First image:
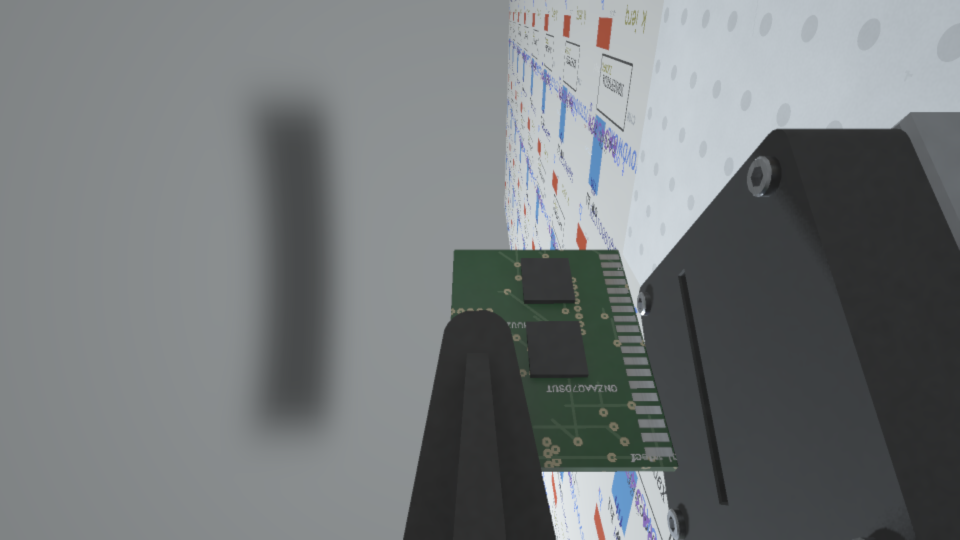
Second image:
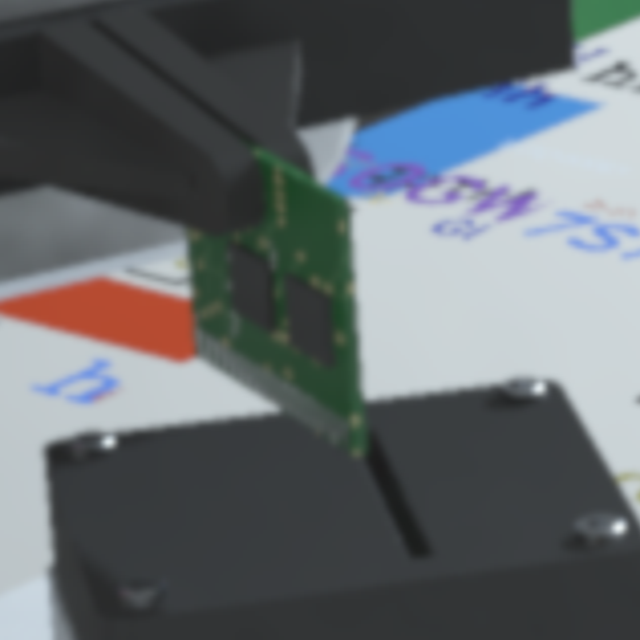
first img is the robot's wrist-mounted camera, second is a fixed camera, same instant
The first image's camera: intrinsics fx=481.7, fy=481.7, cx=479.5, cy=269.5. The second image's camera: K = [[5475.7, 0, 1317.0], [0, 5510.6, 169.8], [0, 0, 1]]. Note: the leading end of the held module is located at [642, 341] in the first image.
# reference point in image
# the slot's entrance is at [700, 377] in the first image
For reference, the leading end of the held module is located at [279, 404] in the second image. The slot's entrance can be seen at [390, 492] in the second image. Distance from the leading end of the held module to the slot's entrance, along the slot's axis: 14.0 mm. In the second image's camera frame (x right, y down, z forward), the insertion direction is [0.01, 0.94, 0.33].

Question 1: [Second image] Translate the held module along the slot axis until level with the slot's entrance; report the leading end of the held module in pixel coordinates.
[287, 516]
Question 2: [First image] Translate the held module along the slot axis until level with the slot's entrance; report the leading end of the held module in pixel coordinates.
[730, 341]
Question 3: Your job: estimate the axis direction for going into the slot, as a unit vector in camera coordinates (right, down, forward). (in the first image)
[1.00, 0.00, 0.00]
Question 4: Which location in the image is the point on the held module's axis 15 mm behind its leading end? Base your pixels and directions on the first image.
[548, 342]
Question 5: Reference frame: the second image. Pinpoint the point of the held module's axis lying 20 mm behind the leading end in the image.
[267, 242]
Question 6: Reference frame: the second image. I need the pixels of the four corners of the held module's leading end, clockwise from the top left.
[195, 357], [207, 354], [367, 453], [354, 457]
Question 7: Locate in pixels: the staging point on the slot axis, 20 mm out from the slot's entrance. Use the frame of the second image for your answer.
[380, 333]
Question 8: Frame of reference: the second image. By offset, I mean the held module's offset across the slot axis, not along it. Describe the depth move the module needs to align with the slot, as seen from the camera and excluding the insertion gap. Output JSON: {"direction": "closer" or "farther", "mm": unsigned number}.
{"direction": "farther", "mm": 5.0}
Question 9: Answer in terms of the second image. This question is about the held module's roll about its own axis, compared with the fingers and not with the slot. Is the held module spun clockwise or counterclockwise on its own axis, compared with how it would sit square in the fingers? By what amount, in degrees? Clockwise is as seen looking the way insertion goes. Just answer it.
0°
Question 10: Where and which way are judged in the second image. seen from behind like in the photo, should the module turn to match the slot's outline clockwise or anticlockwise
clockwise
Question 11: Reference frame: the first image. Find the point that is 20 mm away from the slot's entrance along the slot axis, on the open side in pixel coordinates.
[590, 377]
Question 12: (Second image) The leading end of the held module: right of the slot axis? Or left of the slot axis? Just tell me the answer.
left
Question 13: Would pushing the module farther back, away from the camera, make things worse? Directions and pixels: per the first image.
No
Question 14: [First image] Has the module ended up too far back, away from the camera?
No
